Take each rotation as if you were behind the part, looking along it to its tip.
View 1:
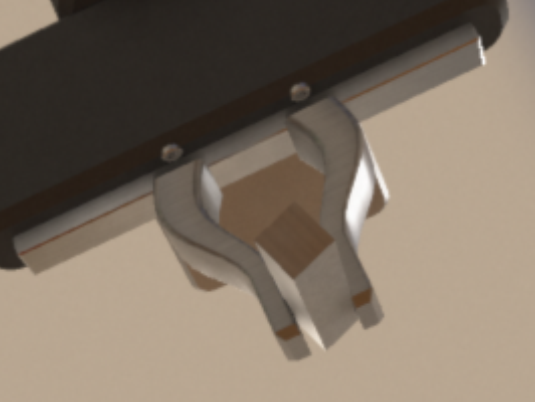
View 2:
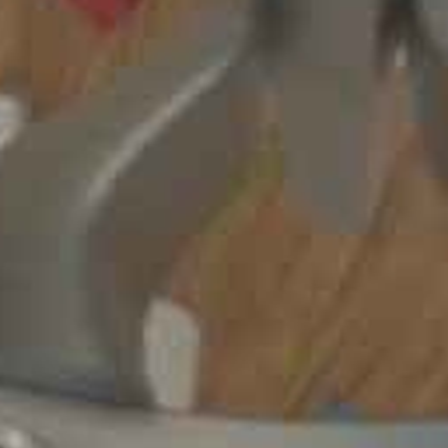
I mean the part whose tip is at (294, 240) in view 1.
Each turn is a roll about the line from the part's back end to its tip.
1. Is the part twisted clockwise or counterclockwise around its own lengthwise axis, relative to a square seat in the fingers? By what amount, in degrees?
19.5° clockwise

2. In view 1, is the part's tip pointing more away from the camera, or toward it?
Toward

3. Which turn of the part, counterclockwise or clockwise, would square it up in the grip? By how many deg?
19.5° counterclockwise
